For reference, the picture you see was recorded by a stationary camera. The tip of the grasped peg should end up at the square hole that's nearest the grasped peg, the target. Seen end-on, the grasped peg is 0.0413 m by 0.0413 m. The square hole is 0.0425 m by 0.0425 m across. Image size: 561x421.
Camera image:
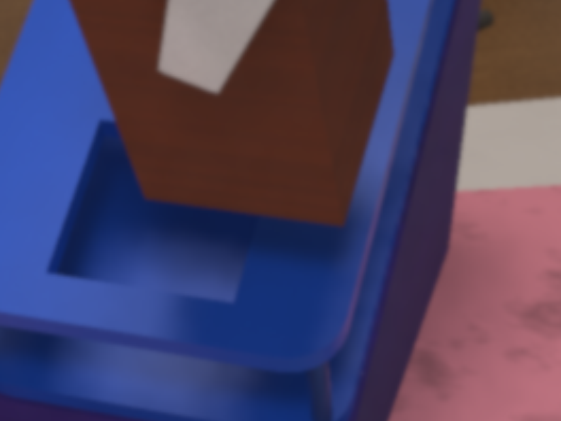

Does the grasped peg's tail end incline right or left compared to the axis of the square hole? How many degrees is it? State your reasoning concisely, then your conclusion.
Leading end at x=270, y=130
20 mm back along its center line: x=255, y=67
If it were straight, that would be at x=263, y=63
The difference has a component of 7.9 px left
At about 5.26 px/mm, that's 7.9 / 5.26 = 1.5 mm
Its tail end leans asin(1.5 / 20) = 4° that way, so its leading end points right
Final answer: Left, 4°
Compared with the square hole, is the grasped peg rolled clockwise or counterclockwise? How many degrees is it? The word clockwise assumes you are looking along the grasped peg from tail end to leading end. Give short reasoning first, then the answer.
Across its leading end, its midline runs from x=180, y=119 to x=364, y=141
Matched to the square hole, that would run from x=179, y=121 to x=365, y=138
So it's rolled about 2° clockwise
Final answer: Clockwise, 2°
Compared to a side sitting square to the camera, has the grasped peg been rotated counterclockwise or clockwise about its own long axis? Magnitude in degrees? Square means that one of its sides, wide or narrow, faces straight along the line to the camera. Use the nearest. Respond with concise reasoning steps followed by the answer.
Across its leading end, its midline runs from x=180, y=119 to x=364, y=141
Square to the camera, that would run from x=178, y=155 to x=365, y=105
So it's rolled about 26° clockwise
Final answer: Clockwise, 26°
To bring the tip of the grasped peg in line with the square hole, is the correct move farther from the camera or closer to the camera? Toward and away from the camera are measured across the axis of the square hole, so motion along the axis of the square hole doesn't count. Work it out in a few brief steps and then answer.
Leading end at x=270, y=130, square hole at x=164, y=207
Gap along the axis ≈ 26.2 mm
Pushed straight in, it lands at x=279, y=207
Its miss has a component of 21.1 px closer to the camera
Scale that way ≈ 3.72 px/mm
Offset = 21.1 / 3.72 = 5.7 mm
Final answer: Farther
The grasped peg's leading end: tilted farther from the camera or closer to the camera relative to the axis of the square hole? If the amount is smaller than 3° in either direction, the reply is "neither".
neither
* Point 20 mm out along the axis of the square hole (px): x=151, y=150
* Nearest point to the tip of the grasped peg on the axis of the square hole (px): x=146, y=131
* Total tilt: 5°
